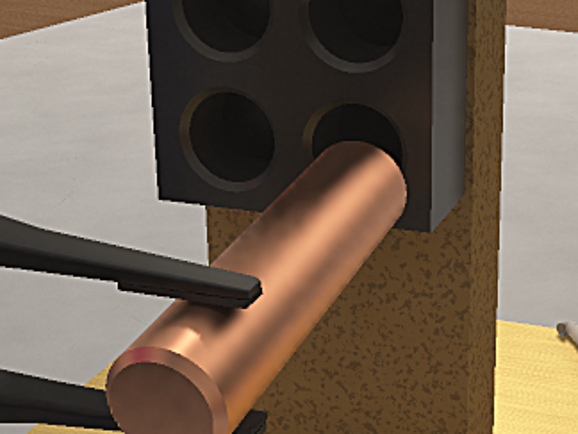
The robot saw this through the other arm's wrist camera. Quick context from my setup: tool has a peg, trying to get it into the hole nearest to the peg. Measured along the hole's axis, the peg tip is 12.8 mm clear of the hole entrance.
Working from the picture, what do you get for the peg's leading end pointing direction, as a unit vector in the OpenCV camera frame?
[0.33, -0.41, 0.85]
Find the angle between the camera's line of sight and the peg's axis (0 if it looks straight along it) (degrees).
32
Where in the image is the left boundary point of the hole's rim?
(308, 148)
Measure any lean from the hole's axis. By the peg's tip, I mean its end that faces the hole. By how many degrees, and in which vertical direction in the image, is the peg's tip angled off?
5° up
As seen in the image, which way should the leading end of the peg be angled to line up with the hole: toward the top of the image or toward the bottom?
bottom
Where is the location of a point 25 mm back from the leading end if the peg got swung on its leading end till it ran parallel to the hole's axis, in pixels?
(324, 217)
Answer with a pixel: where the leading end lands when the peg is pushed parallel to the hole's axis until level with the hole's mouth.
(378, 169)
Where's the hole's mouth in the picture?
(354, 152)
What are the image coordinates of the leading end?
(361, 184)
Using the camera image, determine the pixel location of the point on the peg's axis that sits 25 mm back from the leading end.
(324, 226)
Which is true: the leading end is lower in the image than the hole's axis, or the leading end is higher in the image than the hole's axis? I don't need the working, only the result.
lower
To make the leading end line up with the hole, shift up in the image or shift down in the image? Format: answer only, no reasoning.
up
